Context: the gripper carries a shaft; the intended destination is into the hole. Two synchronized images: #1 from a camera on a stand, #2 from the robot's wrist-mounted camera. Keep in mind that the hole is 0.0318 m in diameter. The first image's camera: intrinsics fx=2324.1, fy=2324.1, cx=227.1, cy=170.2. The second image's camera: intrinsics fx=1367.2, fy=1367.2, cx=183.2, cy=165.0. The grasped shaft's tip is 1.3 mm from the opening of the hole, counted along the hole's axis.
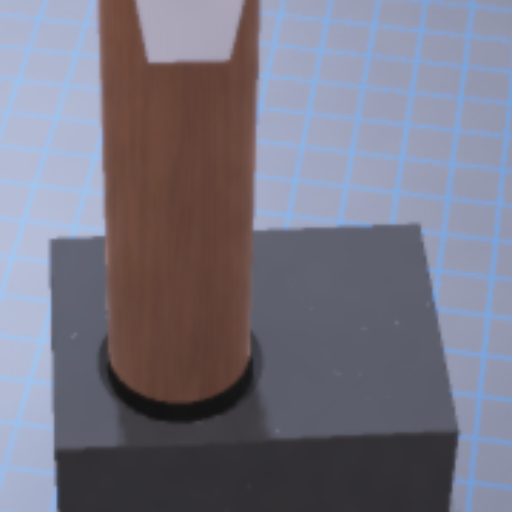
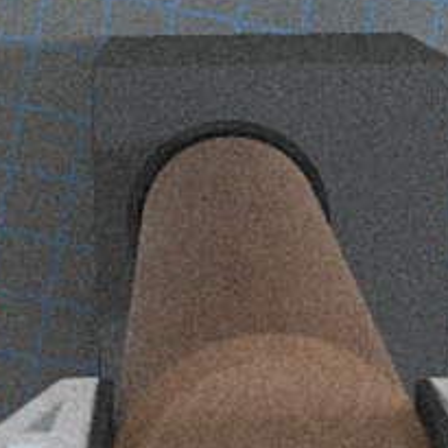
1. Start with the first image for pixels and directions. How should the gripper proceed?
It's lined up and straight, so push it straight in.
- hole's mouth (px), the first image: (180, 360)
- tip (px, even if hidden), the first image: (179, 355)
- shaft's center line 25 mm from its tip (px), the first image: (179, 274)
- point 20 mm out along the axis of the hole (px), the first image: (180, 296)
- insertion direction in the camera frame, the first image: [-0.01, 0.73, 0.68]
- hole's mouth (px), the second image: (228, 220)
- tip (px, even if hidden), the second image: (230, 221)
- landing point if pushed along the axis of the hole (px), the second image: (230, 219)
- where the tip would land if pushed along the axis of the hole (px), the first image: (179, 359)
